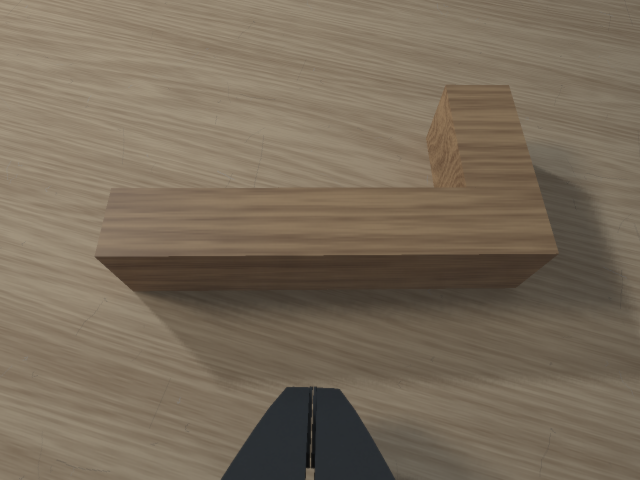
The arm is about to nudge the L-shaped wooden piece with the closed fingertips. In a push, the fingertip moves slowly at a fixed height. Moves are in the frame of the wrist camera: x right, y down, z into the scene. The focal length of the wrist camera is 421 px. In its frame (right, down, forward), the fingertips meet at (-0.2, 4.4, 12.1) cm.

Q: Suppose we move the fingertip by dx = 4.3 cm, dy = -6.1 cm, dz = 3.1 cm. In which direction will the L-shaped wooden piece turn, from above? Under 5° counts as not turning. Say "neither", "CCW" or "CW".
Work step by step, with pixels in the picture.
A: The push goes from (312, 393) to (433, 193).
In the picture, it goes mostly up.
The center of mass is at (366, 219). Projected to the push's height, it's at (368, 212).
The push's line passes right of the center of mass.
Pushing up, right of the center of mass, turns it counterclockwise.
Answer: CCW

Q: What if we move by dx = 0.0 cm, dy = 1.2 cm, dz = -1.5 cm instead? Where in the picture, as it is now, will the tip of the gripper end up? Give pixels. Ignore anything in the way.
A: (311, 464)

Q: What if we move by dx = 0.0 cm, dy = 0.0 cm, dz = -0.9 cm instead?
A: (312, 405)
